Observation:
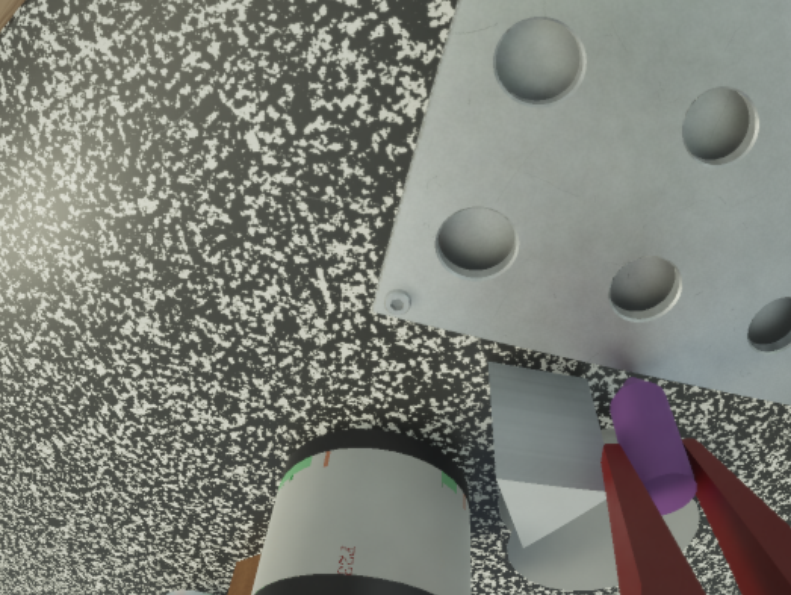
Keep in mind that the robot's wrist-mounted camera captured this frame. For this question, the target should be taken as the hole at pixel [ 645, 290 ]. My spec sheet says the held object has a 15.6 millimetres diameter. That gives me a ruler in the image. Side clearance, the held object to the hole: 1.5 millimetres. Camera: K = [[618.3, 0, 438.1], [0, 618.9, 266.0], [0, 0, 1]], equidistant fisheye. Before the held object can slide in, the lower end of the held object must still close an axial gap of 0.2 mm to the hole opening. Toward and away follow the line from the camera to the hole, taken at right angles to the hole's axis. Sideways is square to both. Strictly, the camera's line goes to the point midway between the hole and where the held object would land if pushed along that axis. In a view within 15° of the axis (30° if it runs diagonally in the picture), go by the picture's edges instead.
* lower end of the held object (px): (631, 381)
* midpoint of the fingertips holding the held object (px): (647, 447)
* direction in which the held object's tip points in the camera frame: [0.05, -0.50, 0.87]
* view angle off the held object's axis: 43°
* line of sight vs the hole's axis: 36°
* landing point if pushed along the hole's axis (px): (631, 381)
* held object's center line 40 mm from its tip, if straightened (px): (667, 491)

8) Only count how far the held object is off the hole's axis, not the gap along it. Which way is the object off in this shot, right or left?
It's off to the left.

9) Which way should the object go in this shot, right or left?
It should go right.

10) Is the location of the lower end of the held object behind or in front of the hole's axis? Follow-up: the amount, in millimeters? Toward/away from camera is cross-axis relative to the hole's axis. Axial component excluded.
behind, 27.0 mm

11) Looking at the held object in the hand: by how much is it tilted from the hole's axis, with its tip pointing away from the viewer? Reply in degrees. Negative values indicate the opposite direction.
1

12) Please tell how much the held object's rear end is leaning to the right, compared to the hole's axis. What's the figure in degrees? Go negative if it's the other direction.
-1

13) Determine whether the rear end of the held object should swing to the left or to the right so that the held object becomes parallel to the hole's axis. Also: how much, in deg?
right, 1°
